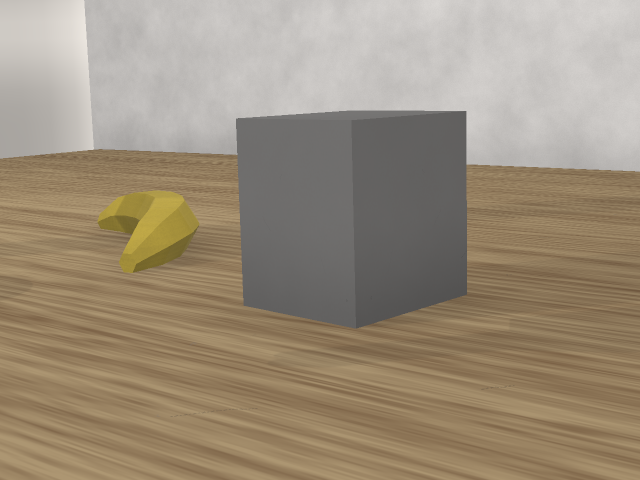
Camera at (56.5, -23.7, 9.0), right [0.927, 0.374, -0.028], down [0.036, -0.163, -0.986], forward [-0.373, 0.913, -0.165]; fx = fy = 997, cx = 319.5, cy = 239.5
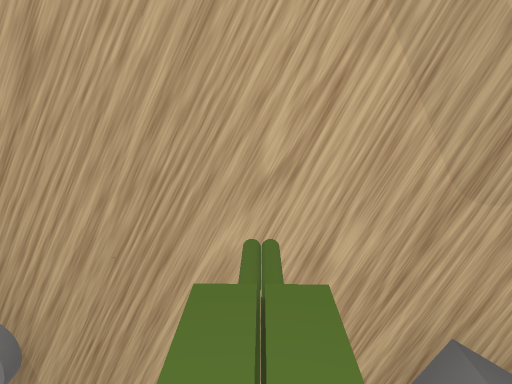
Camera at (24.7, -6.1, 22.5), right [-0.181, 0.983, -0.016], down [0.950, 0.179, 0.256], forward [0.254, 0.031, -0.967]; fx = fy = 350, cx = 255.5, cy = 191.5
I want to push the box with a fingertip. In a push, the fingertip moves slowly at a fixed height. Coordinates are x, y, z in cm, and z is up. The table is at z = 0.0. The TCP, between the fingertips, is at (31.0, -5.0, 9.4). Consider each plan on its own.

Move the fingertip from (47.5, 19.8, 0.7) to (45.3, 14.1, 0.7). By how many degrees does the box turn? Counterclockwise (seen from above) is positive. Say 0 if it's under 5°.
-25

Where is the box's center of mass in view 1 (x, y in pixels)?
(354, 208)

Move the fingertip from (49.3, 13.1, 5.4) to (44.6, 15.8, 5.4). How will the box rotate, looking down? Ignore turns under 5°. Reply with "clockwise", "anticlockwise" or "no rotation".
anticlockwise

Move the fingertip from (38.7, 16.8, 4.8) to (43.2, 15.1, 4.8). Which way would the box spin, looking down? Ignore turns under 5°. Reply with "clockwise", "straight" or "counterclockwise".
clockwise

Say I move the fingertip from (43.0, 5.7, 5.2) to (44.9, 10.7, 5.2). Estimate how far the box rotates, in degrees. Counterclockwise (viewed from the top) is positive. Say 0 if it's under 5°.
25

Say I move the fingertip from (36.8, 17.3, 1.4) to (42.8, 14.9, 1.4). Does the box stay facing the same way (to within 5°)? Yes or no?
No
